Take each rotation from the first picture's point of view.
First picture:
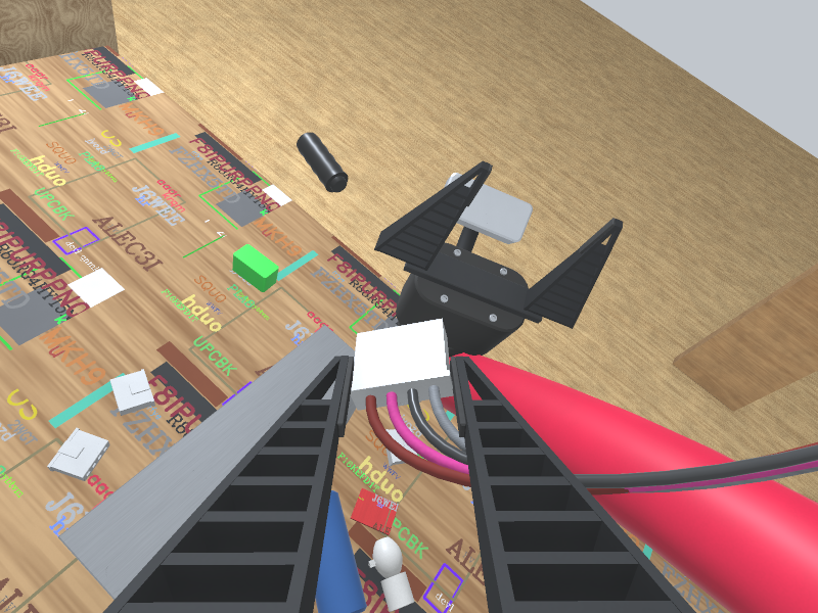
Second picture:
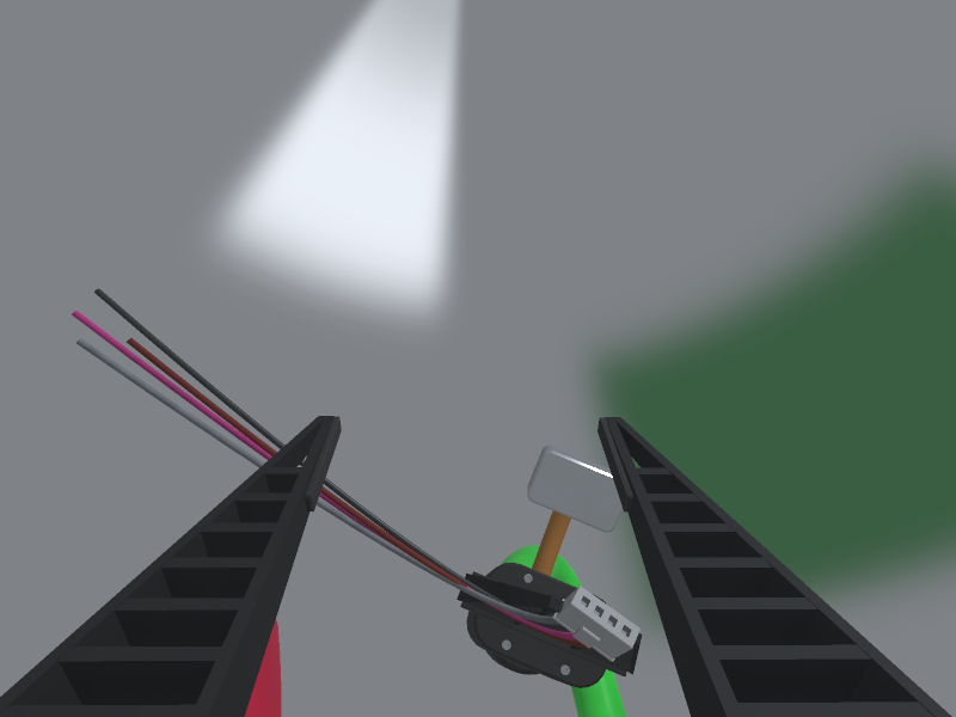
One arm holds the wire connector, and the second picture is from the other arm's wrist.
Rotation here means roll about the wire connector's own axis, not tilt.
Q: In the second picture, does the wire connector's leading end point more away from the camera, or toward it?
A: toward
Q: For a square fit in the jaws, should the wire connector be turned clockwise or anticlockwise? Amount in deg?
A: clockwise, 14°
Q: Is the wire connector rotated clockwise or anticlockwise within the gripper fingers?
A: anticlockwise
